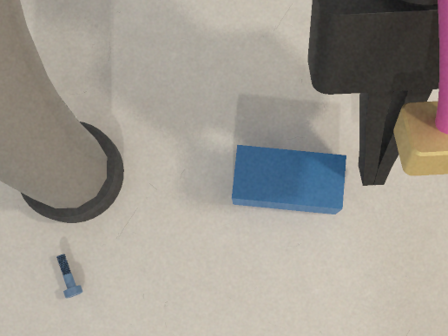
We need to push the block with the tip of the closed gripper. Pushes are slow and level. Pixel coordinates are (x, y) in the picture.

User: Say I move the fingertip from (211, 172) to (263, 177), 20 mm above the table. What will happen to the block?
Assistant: It slides along with almost no turn.

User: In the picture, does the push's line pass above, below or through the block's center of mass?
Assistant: Through it

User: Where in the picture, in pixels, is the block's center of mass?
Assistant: (287, 180)

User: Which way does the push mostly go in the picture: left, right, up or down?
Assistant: right
